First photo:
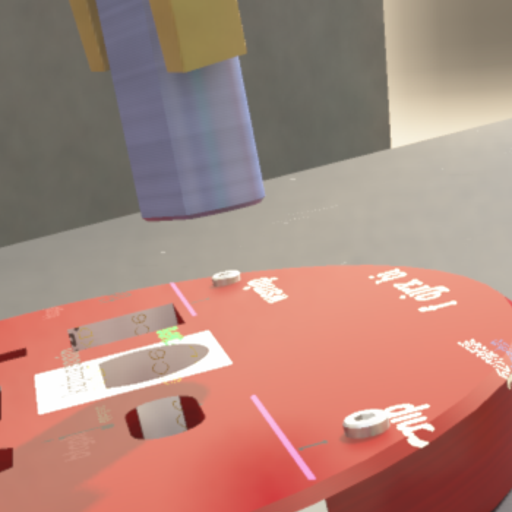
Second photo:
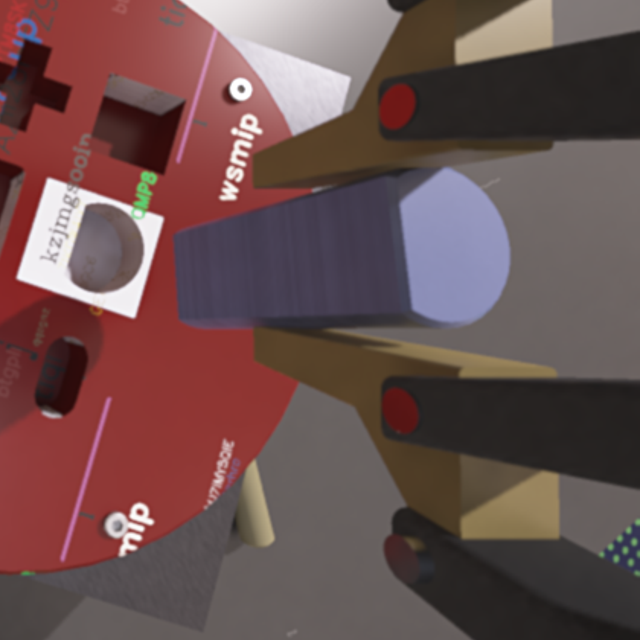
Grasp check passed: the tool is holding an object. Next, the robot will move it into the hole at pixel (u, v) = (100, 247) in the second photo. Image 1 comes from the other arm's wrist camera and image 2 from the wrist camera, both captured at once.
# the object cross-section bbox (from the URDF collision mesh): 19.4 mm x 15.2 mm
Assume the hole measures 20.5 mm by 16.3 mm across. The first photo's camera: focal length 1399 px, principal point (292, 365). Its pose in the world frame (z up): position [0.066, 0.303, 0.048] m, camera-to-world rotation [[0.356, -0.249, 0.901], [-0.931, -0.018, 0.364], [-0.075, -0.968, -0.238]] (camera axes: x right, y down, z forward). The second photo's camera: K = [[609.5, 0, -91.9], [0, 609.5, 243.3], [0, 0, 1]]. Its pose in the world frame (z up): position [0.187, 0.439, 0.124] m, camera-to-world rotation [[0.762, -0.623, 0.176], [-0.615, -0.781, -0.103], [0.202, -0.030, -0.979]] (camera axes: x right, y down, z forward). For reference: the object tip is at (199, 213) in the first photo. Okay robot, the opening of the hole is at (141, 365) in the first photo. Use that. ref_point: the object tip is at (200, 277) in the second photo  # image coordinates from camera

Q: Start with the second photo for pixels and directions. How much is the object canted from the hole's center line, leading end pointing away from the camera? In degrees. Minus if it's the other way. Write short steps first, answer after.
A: Leading end at (200, 277)
30 mm back along its center line: (329, 259)
If it were straight, that would be at (317, 273)
The difference has a component of 13.6 px away from the camera
At about 6.72 px/mm, that's 13.6 / 6.72 = 2.0 mm
Its tail end leans asin(2.0 / 30) = 4° that way, so its leading end points towards the camera
Answer: -4
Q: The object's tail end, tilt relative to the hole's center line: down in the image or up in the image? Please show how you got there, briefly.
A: Leading end at (200, 277)
30 mm back along its center line: (329, 259)
If it were straight, that would be at (317, 273)
The difference has a component of 12.6 px up in the image
At about 7.16 px/mm, that's 12.6 / 7.16 = 1.8 mm
Its tail end leans asin(1.8 / 30) = 3° that way, so its leading end points down in the image
Answer: Up
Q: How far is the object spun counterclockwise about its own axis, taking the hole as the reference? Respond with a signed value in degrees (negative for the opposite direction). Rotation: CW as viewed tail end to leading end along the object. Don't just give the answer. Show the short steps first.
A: Across its leading end, its midline runs from (197, 230) to (204, 325)
Matched to the hole, that would run from (211, 233) to (190, 322)
So it's rolled about 18° counterclockwise
Answer: 18
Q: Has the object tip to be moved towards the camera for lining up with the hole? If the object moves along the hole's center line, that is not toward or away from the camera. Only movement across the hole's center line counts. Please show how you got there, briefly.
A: The second photo: leading end at (200, 277), hole at (100, 247)
The first photo: leading end at (199, 213), hole at (141, 365)
Let g be the gap along the axis, d the offset away from the second photo's camera, and s the offset downward in the second photo
s ≈ 8.0 mm
In the second photo it looks 16.8 mm out along the axis: 0.37 g + 0.93 d - 0.07 s = 16.8
In the first photo it looks 18.9 mm out along the axis: 0.97 g + 0.1 d - 0.21 s = 18.9
Solving: g = 20.1 mm, d = 10.7 mm
Answer: Yes
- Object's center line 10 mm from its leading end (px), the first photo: (185, 143)
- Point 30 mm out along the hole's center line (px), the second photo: (166, 236)
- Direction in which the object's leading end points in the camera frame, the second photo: [-0.13, 0.14, 0.98]
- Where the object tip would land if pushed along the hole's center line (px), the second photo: (151, 279)
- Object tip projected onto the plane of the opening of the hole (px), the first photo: (230, 347)
